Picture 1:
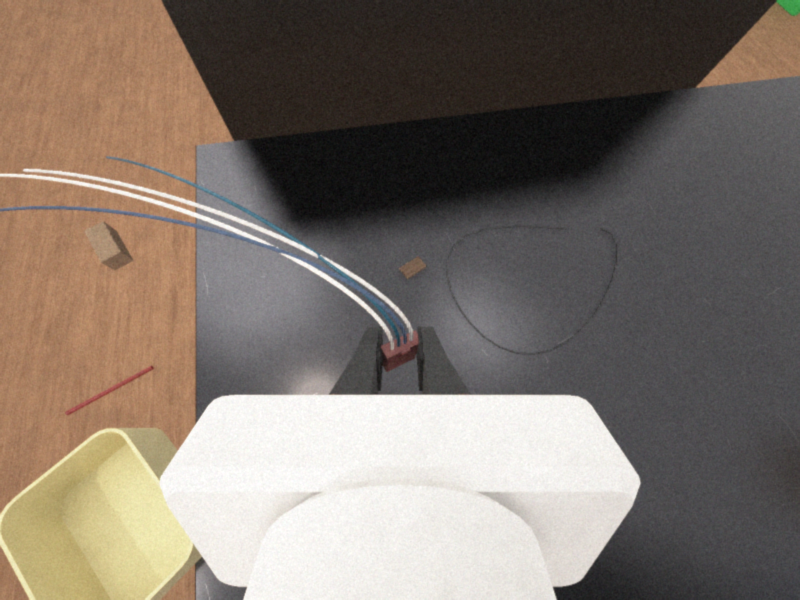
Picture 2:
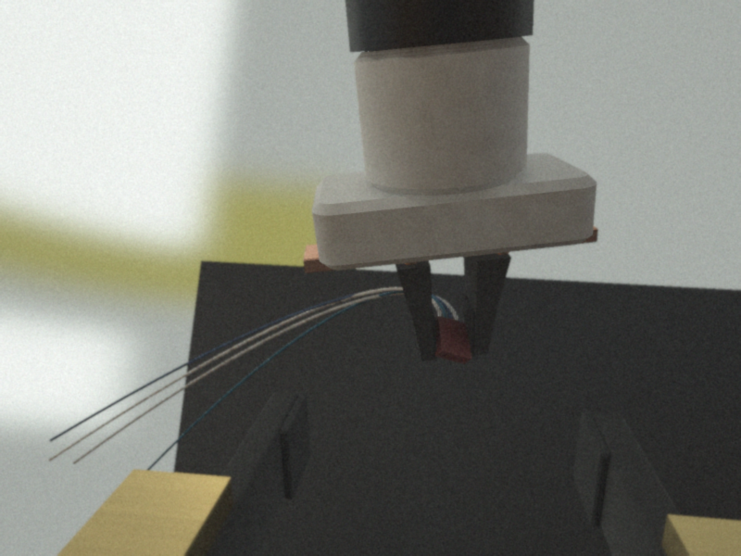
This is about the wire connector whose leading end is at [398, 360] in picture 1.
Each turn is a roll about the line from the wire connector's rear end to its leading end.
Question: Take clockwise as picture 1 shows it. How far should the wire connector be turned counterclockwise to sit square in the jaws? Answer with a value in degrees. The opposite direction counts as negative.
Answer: -29
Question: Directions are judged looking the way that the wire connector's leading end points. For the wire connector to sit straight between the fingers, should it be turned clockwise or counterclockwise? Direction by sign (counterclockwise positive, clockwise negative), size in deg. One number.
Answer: -29
